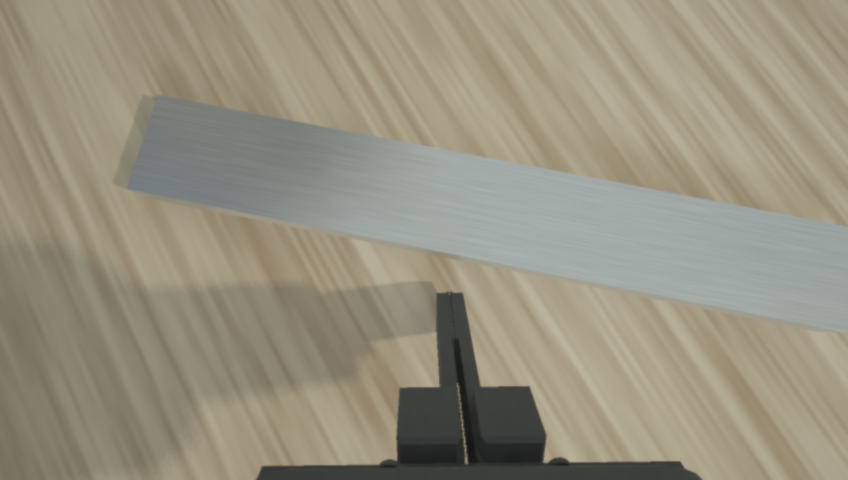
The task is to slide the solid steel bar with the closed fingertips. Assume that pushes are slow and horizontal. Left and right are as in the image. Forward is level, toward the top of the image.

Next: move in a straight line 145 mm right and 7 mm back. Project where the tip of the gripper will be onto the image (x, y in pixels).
(827, 330)

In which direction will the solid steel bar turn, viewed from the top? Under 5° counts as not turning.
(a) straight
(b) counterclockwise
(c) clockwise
a

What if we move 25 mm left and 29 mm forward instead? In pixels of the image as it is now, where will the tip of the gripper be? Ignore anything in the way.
(384, 236)
